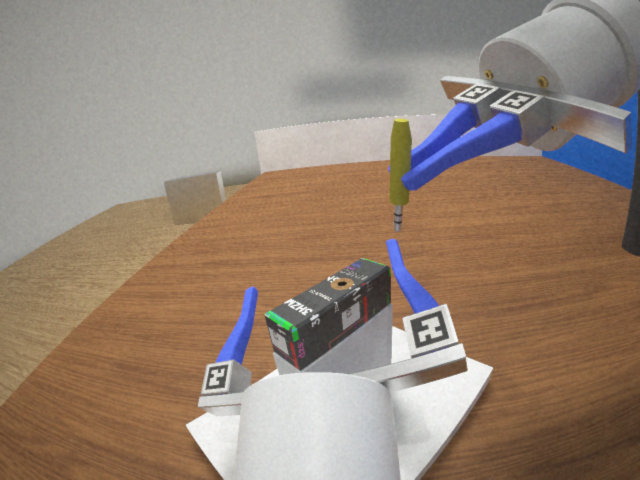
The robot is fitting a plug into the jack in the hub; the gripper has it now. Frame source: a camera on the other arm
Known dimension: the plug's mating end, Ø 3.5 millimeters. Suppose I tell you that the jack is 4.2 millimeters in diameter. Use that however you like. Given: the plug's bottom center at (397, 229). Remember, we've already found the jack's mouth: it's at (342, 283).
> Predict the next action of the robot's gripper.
Swing the plug's back end 3.3° left and 12.6° to the far side, pivoting on its bottom. Move the plug 24.9 mm left and 9.0 mm to the near side. Then guide it straight in.

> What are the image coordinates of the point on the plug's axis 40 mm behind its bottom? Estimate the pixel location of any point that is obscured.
(401, 138)

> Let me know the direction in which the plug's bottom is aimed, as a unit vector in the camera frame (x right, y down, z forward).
[0.09, 0.81, 0.58]

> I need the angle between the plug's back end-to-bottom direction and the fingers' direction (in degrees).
63.5°

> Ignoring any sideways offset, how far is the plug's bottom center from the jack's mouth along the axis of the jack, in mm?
19.5 mm

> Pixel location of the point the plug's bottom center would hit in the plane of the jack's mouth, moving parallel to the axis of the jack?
(398, 270)
